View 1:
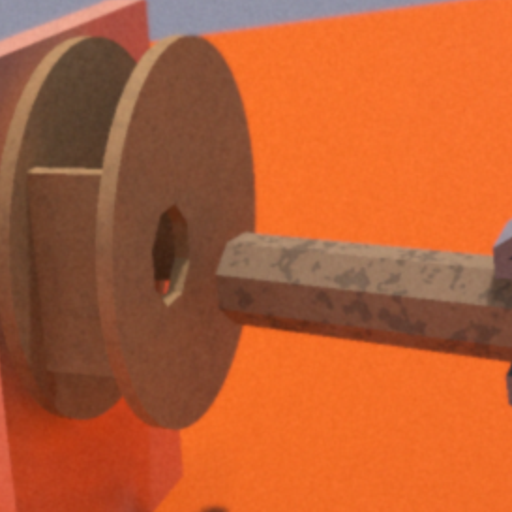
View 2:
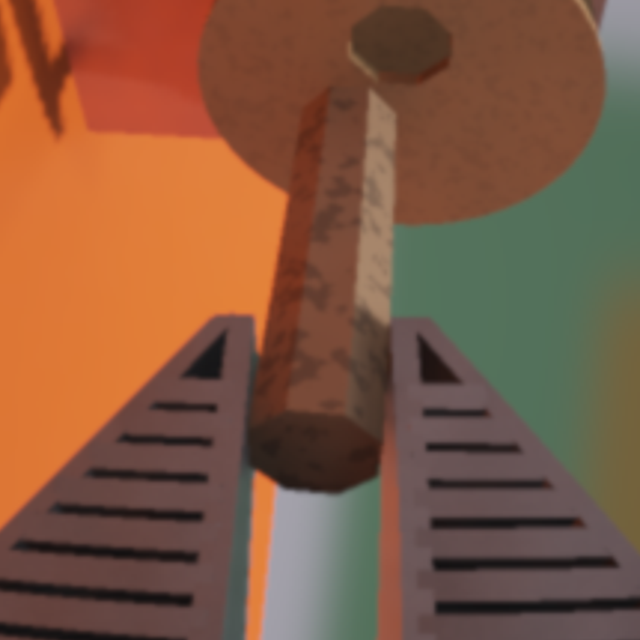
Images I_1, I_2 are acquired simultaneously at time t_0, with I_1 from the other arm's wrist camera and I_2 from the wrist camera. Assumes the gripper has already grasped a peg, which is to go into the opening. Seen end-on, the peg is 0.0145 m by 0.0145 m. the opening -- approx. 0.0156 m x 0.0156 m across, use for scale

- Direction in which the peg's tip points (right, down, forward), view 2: [0.16, -0.69, 0.70]
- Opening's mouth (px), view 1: (171, 254)
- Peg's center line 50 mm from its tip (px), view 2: (324, 364)
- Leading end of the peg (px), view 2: (348, 126)
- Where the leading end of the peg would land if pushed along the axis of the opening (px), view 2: (352, 93)

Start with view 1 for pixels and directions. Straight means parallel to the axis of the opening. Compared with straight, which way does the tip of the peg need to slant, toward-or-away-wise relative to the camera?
Toward the camera

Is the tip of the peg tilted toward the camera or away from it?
away

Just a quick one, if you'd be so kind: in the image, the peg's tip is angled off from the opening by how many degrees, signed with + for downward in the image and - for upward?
-3°

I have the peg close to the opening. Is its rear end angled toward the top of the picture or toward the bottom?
Bottom

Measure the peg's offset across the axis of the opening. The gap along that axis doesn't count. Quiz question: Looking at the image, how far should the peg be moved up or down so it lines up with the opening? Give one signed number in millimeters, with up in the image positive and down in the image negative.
+3.3 mm

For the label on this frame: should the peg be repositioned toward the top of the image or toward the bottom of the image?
Top
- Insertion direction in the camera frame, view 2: [0.16, -0.82, 0.54]
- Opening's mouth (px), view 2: (400, 46)
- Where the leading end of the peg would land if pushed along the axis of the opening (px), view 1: (197, 275)
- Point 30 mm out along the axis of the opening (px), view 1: (350, 263)
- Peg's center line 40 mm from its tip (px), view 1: (463, 304)
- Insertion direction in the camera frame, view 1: [-0.91, -0.05, 0.42]
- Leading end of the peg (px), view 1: (239, 278)

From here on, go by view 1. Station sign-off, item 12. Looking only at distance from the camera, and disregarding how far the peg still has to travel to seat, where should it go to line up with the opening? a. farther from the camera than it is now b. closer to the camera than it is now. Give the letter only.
b

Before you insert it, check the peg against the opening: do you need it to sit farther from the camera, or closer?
Closer
